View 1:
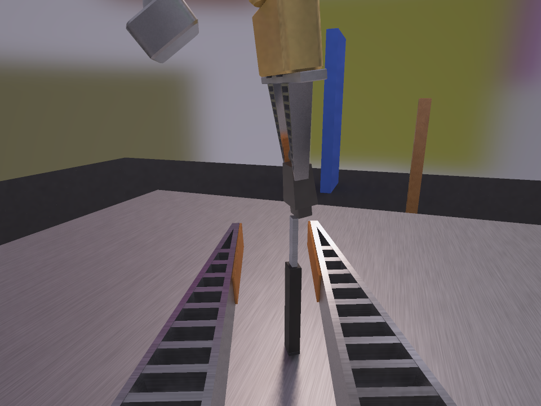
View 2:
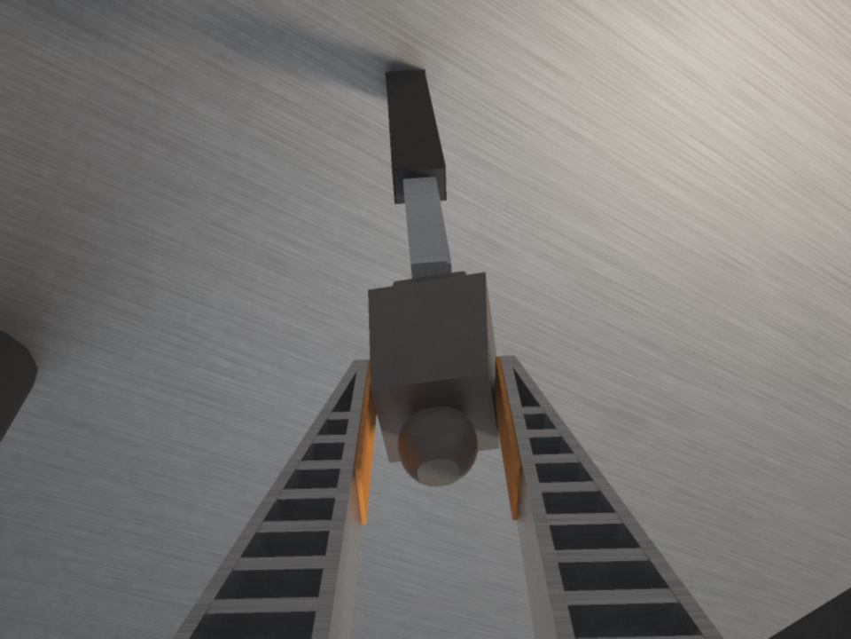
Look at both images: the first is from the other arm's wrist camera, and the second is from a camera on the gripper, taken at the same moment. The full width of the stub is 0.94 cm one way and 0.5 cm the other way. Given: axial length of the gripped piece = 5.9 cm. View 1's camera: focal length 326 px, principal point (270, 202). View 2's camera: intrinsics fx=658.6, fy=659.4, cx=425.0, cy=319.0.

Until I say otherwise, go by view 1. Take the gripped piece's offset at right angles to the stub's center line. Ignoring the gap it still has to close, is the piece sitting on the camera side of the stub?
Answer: No
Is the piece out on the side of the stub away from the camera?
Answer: Yes
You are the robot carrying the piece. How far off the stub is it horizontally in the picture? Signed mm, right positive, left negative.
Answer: +6 mm
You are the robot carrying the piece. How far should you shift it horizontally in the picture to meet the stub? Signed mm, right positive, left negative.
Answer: -6 mm
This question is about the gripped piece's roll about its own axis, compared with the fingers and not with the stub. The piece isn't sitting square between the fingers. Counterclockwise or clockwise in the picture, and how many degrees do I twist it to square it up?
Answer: Clockwise, 7.7°
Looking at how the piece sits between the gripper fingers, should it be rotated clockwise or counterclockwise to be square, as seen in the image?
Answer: Clockwise
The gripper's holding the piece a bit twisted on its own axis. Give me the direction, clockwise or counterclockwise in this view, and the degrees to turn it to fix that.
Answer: Clockwise, 7.7°
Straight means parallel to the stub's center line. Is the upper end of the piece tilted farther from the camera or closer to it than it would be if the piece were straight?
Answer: closer
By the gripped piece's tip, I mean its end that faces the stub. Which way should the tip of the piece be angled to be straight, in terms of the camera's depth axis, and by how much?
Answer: Toward the camera, 5.5°
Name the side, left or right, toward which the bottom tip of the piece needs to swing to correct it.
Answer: left
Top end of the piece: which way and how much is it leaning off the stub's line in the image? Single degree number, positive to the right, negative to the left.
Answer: -6.1°
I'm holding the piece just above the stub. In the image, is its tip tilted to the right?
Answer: Yes
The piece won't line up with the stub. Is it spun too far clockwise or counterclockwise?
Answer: It's spun 6.6° too far counterclockwise.
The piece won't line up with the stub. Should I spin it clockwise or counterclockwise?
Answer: Spin it 6.6° clockwise.
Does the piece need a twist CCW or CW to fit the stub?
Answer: It needs a 6.6° twist CW.
